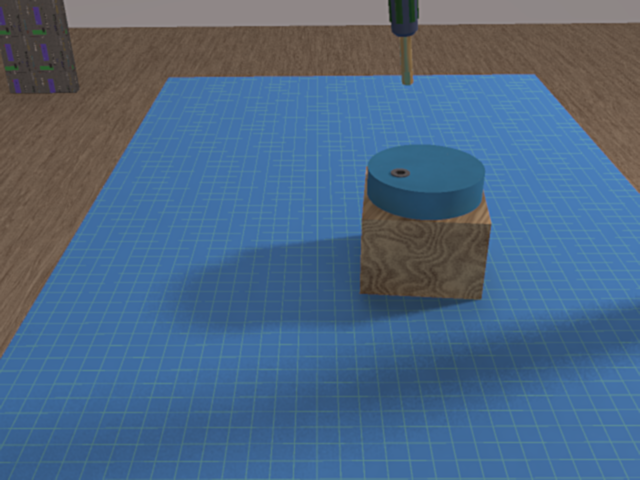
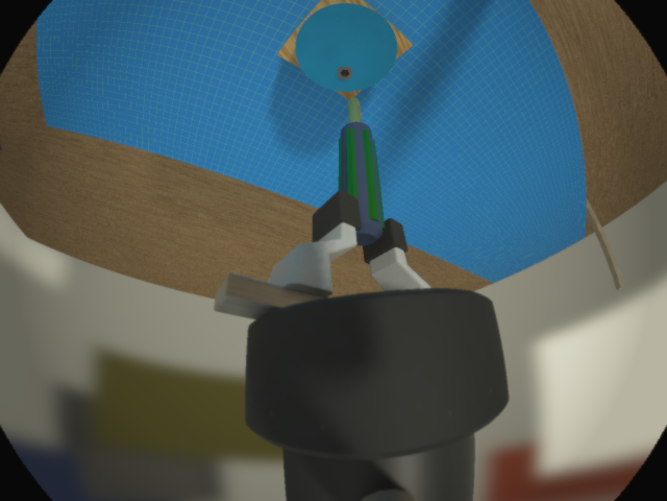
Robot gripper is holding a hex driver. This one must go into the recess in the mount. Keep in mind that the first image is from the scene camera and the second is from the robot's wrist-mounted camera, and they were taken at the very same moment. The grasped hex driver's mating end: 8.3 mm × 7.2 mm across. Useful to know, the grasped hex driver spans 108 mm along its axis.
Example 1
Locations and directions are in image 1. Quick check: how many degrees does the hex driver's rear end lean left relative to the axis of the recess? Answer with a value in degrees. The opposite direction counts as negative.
6

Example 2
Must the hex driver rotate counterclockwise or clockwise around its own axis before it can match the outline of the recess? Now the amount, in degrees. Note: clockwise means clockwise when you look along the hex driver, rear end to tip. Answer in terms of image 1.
Can't tell exactly from this view: probably between 12 degrees clockwise and 18 degrees counterclockwise. I'd look again from closer, or from another side.
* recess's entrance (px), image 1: (400, 172)
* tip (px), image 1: (407, 84)
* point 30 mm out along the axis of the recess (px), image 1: (402, 135)
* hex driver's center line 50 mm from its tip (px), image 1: (403, 13)
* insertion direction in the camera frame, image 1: [0.01, 0.86, 0.51]
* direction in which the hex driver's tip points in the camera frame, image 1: [0.12, 0.84, 0.52]
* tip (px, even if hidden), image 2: (353, 101)
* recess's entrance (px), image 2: (344, 73)
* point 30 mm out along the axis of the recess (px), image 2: (347, 83)
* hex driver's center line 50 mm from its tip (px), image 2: (357, 146)
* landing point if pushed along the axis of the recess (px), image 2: (346, 72)
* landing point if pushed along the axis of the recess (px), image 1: (402, 173)

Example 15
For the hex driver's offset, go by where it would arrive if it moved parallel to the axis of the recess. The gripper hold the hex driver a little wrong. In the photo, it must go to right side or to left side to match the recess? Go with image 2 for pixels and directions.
Left side

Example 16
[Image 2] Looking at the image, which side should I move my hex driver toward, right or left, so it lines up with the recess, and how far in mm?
Left, 1.9 mm

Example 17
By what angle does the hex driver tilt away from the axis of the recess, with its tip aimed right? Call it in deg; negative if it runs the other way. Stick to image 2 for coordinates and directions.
4

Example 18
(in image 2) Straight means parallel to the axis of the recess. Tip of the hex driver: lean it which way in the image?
Left
